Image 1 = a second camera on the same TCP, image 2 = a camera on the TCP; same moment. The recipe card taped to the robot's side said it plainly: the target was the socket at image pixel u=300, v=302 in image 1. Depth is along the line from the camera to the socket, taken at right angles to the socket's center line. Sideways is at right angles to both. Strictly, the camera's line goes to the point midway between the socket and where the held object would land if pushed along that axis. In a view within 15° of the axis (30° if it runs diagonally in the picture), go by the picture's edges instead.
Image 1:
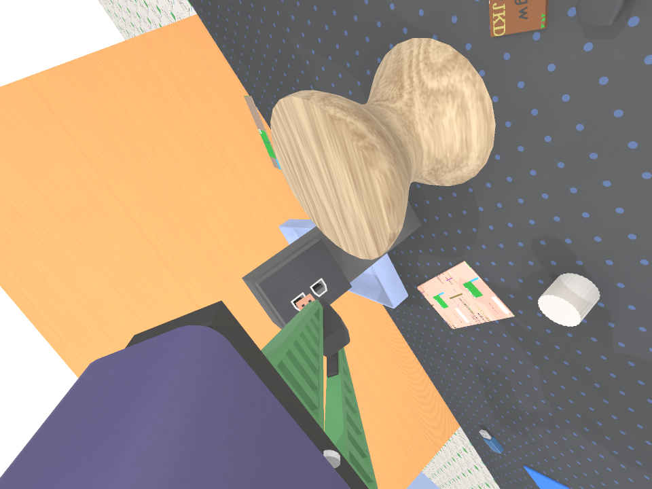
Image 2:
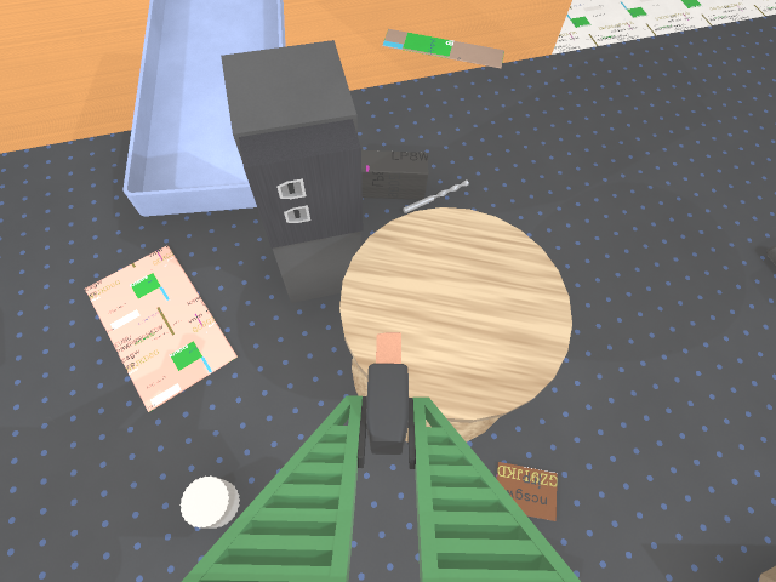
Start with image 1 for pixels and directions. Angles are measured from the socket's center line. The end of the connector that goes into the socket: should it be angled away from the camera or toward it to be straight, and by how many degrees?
Away from the camera, 8°
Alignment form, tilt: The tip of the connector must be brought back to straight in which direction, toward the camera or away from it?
The tip must be brought back 8° away from the camera.
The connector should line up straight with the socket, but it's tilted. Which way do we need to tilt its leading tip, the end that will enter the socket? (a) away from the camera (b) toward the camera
a
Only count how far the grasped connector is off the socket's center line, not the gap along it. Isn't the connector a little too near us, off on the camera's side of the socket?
Yes
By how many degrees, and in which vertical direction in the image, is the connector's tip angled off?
16° up
